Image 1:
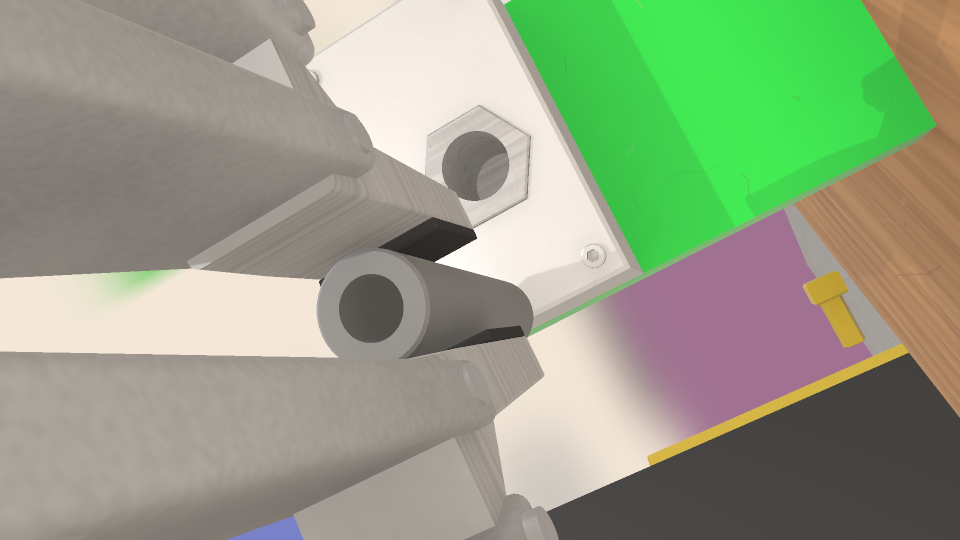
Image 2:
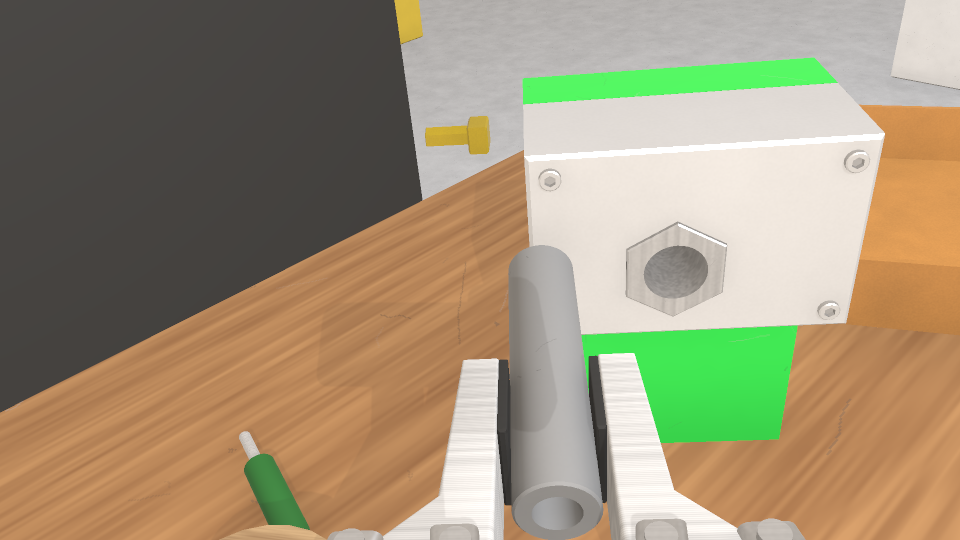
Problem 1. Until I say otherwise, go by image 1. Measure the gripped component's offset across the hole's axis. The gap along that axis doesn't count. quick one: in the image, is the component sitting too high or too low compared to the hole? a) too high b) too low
b
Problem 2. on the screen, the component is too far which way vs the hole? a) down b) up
a
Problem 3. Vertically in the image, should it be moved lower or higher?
Higher
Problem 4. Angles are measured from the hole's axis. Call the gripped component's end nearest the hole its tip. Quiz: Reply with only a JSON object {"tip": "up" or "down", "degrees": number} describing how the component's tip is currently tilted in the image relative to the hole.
{"tip": "down", "degrees": 2}
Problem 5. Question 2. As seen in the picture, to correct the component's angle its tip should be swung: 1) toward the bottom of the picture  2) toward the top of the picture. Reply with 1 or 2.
2
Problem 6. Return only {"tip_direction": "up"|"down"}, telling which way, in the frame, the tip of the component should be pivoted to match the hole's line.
{"tip_direction": "up"}
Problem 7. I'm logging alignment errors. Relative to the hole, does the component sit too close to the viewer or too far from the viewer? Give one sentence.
It sits too close to the viewer.
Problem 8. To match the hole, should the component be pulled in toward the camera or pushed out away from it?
Pushed out
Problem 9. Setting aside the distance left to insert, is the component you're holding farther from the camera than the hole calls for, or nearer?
Nearer
